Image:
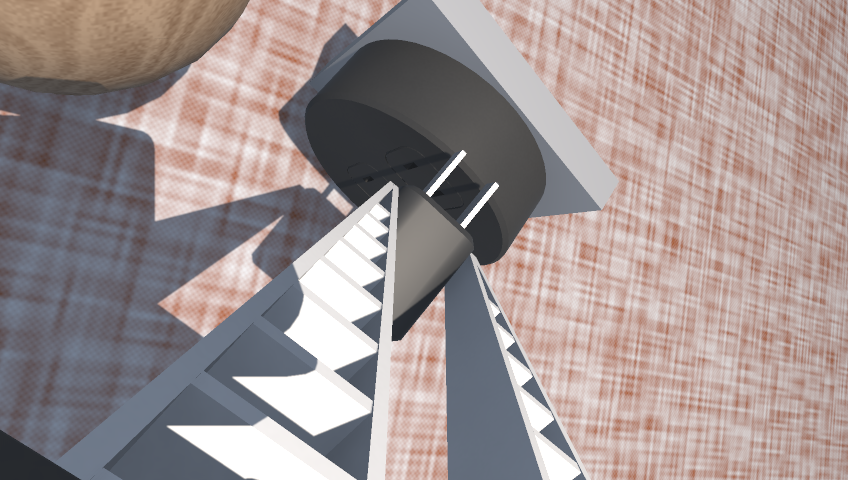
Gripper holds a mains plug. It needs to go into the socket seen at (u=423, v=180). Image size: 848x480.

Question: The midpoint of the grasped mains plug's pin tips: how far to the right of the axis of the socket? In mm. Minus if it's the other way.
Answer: 10.7
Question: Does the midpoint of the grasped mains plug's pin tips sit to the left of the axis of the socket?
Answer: No
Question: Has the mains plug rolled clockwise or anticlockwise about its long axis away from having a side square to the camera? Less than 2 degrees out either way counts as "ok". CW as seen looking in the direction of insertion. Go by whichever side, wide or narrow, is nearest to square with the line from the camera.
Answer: Clockwise
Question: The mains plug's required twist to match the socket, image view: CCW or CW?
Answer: CW
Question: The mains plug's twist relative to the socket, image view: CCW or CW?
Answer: CCW
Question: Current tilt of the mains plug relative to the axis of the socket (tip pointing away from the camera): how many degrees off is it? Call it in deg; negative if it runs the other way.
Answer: -11
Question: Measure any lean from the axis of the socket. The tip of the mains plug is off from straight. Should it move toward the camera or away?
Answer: away
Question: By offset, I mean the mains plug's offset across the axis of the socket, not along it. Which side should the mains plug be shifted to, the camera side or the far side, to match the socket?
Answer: The far side, 27.8 mm.
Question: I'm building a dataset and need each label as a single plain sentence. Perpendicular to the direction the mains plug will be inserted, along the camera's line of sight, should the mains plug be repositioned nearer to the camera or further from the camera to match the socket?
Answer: It should be repositioned further from the camera.
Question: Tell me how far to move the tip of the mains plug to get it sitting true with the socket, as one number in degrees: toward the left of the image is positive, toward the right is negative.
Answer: 3°
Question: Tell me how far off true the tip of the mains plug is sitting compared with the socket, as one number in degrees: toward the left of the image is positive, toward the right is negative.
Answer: -3°
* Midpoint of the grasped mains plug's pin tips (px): (477, 168)
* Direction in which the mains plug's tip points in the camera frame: [0.63, -0.76, 0.17]
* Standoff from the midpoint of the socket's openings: 0.8 mm
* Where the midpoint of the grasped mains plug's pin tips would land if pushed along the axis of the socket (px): (478, 166)
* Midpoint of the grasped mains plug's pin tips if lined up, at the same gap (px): (422, 181)
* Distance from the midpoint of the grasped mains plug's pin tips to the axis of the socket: 29.8 mm
